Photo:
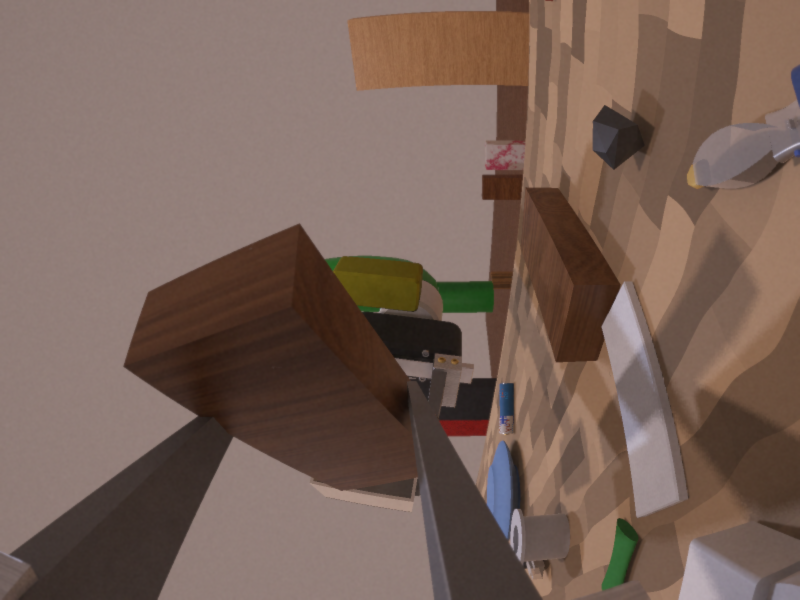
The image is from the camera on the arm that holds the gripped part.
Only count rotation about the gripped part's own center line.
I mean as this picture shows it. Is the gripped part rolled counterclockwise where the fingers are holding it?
yes
